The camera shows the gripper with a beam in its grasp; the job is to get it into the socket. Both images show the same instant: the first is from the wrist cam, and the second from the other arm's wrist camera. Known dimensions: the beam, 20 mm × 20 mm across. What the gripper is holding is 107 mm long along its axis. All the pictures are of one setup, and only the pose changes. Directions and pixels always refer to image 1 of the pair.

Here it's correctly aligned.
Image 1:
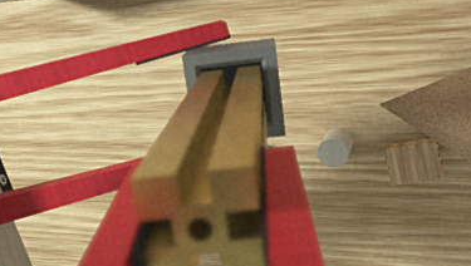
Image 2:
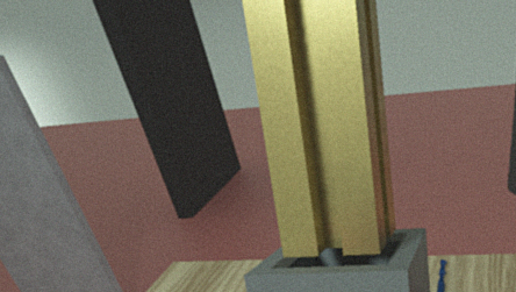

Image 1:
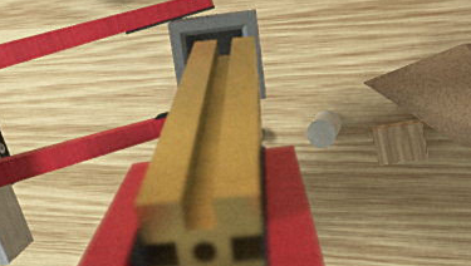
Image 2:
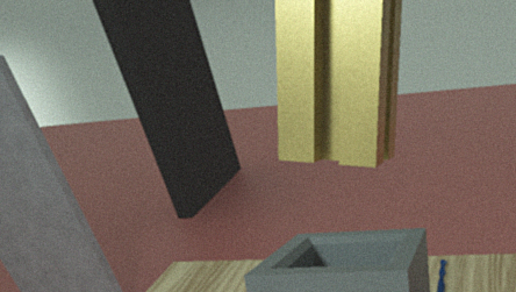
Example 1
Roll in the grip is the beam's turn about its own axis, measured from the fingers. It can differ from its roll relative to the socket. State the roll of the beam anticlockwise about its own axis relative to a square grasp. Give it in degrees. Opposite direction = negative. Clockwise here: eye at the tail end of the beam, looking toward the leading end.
-1
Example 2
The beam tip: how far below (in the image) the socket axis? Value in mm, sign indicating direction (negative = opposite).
-0.6
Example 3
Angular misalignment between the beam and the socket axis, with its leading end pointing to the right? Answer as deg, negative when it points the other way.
-1
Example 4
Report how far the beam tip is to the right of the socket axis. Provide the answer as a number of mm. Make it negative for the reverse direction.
5.3
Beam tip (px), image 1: [228, 67]
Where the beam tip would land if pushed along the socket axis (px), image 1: [231, 59]
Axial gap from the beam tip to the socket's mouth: 18.9 mm

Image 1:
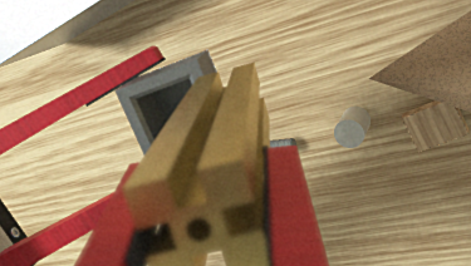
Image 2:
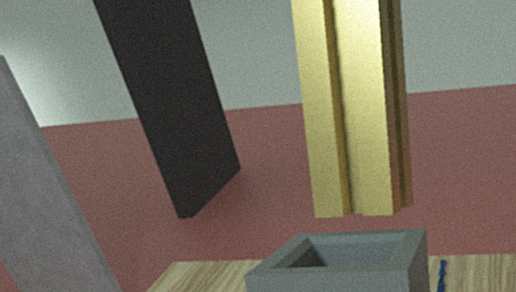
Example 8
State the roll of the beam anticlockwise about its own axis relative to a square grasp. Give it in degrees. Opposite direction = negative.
8
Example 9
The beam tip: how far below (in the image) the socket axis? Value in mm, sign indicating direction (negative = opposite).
-8.6
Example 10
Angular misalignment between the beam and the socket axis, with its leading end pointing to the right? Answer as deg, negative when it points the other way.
-4
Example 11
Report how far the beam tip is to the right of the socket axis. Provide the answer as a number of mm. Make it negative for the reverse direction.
22.3
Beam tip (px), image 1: [233, 97]
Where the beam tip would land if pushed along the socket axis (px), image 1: [234, 95]
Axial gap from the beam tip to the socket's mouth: 3.4 mm

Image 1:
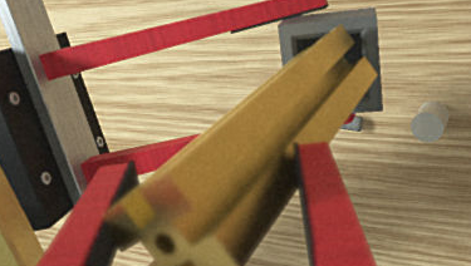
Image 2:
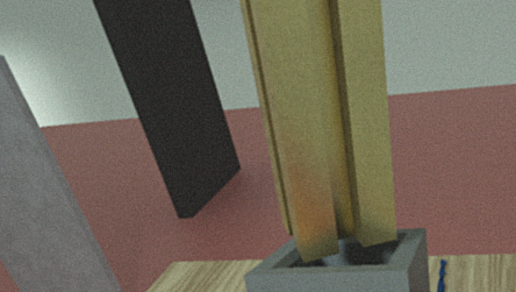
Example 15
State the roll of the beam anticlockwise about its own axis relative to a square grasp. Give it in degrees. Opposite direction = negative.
32
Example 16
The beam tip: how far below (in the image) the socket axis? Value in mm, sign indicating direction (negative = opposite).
-1.8
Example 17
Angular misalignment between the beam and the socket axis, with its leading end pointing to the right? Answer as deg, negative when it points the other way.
13
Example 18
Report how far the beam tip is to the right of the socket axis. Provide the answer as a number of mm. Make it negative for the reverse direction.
1.5
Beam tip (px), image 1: [334, 65]
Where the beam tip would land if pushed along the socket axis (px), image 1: [335, 63]
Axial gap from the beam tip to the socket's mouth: 3.9 mm

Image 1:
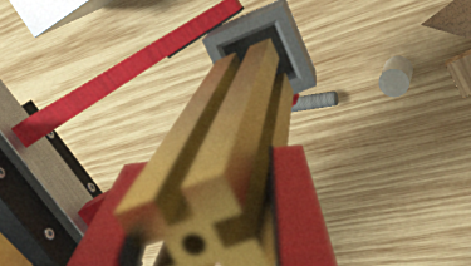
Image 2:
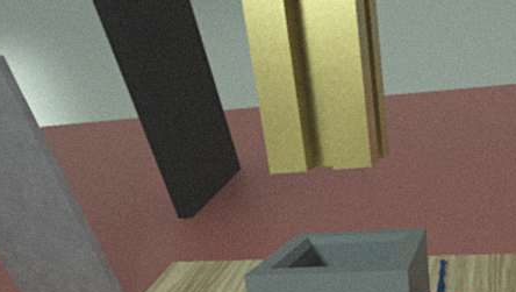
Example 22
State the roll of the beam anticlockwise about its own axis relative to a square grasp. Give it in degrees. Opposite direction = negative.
17
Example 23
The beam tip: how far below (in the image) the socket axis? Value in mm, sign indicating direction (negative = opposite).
0.0
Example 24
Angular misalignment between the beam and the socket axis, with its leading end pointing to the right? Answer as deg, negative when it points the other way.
0
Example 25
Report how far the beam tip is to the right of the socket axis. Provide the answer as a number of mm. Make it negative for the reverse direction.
0.0
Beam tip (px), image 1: [254, 76]
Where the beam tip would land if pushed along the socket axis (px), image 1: [259, 63]
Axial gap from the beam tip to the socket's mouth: 18.5 mm
